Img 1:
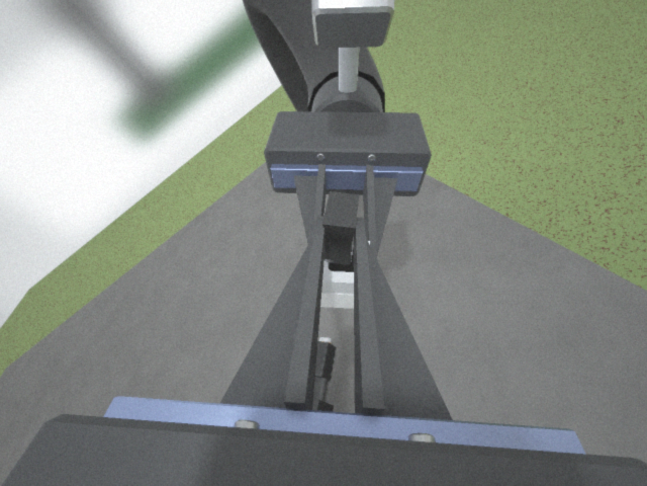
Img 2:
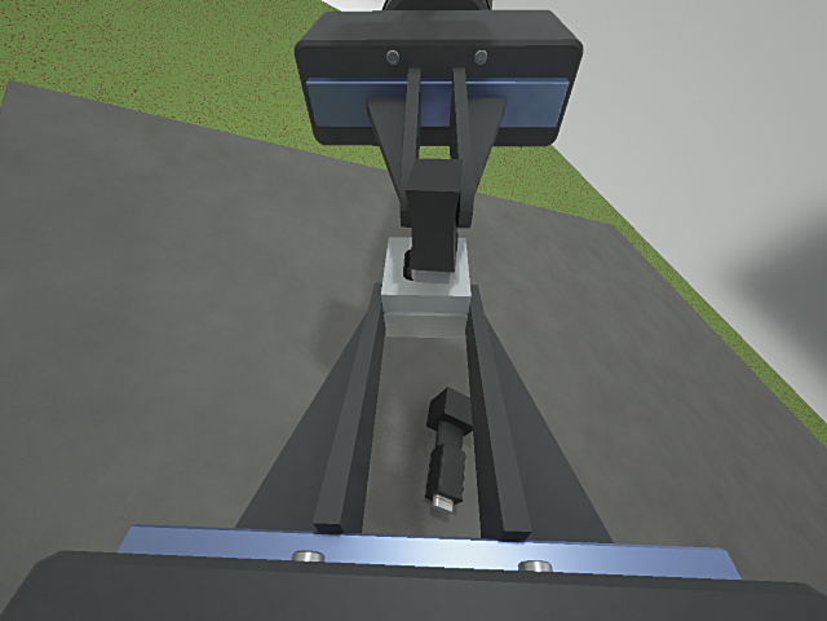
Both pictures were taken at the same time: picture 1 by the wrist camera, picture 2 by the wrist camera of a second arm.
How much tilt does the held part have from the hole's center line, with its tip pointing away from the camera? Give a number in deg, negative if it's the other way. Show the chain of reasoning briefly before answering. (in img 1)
If it were straight, the held part would be seen about 42° from end-on
It's seen about 36° from end-on
Its tail end leans 42 - 36 = 6° towards the camera, so its tip points away from the camera
Answer: +6
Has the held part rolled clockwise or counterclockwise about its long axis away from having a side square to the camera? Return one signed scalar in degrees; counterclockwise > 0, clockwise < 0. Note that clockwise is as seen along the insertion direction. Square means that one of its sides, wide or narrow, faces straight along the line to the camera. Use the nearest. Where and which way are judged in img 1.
-4
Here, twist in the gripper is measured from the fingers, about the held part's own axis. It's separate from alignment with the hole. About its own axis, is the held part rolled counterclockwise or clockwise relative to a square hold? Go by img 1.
Clockwise
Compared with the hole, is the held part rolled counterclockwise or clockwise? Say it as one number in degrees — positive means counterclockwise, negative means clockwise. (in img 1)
-6
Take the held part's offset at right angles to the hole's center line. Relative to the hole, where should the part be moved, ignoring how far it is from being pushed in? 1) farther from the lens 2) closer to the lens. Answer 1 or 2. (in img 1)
2
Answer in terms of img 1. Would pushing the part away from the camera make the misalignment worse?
Yes
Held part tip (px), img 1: [338, 253]
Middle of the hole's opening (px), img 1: [343, 259]
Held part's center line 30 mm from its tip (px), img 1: [341, 210]
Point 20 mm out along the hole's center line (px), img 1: [345, 230]
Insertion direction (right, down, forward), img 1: [0.01, 0.71, 0.71]
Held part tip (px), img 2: [434, 270]
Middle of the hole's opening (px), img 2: [426, 264]
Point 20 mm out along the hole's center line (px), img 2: [427, 212]
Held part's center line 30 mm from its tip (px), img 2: [435, 178]
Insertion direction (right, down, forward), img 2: [0.01, 0.65, 0.76]
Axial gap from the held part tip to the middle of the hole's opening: 0.9 mm
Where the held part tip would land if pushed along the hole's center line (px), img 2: [434, 272]
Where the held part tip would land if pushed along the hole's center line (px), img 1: [338, 254]
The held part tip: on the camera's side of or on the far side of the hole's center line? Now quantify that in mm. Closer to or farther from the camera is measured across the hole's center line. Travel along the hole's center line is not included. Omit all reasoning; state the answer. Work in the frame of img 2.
Camera's side, 3.5 mm
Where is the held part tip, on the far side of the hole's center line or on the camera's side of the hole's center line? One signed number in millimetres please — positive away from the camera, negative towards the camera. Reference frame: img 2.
-3.5
